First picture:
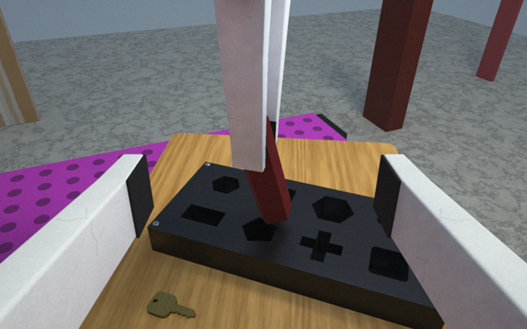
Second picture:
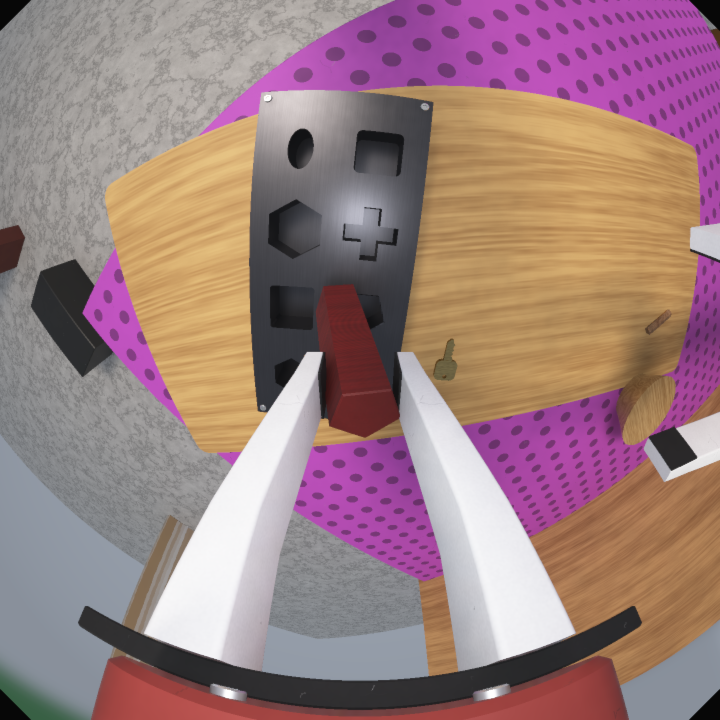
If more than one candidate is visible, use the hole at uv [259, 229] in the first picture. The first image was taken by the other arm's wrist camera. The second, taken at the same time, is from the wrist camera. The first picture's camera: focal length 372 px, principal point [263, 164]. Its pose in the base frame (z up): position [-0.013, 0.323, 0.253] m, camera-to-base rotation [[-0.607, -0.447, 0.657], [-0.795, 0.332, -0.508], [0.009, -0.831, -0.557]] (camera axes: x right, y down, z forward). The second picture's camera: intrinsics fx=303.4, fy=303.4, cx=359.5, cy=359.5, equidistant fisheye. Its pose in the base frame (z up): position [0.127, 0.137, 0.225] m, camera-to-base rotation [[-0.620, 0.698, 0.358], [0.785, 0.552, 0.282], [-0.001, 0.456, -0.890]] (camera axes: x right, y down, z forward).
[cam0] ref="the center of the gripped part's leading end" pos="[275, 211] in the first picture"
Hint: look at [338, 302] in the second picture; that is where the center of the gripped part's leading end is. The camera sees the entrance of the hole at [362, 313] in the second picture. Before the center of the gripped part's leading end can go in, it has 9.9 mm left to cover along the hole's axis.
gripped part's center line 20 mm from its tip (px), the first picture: [271, 196]
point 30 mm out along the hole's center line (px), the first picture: [259, 203]
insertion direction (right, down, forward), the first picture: [-0.01, 0.83, 0.56]
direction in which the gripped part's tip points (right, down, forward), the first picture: [0.23, 0.74, 0.64]
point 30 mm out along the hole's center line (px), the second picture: [362, 329]
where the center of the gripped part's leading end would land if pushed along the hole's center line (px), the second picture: [339, 298]
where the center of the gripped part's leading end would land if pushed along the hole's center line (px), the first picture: [275, 220]

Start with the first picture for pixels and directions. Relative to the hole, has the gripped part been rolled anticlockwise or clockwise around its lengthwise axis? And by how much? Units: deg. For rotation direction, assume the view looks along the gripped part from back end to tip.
5 degrees anticlockwise

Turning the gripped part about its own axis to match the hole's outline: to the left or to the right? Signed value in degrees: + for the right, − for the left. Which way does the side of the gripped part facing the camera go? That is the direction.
-5

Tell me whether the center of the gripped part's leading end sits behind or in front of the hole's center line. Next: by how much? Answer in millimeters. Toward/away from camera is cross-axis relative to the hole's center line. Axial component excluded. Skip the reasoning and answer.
13 mm behind

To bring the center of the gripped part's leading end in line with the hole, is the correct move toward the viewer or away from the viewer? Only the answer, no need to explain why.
toward

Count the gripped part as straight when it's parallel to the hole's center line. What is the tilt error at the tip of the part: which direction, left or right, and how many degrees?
Right, 13°

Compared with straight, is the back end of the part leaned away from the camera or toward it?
Toward the camera

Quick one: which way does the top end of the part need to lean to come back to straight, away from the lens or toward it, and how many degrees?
Away from the lens, 7°

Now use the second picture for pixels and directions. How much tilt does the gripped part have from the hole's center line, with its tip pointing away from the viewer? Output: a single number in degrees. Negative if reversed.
-11
